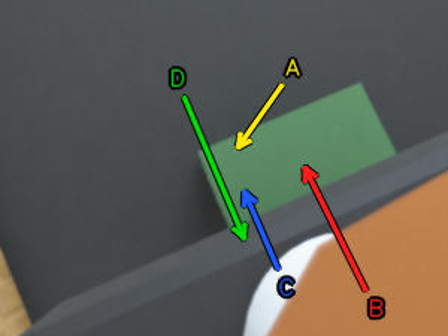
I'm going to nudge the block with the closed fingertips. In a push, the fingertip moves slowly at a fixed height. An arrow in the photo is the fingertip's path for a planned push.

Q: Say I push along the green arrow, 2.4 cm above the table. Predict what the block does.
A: It slides, and turns counterclockwise by about 55° (seen from above).
